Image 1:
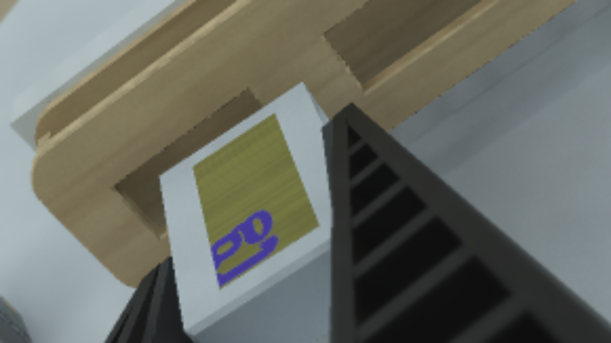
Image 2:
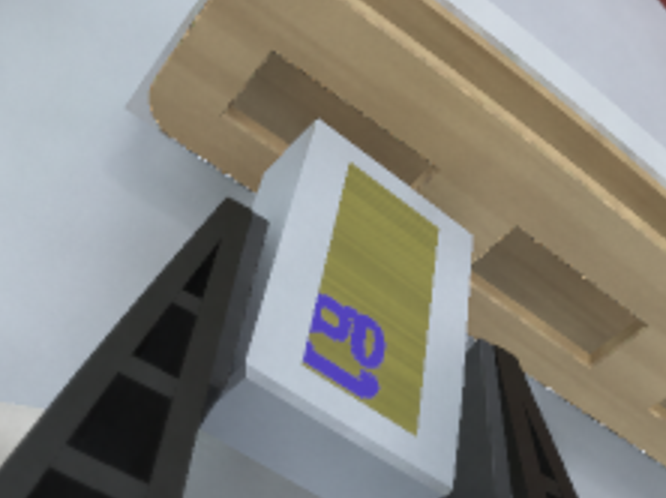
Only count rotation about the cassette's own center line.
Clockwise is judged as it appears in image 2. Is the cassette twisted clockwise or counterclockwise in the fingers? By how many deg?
Clockwise, 9 deg
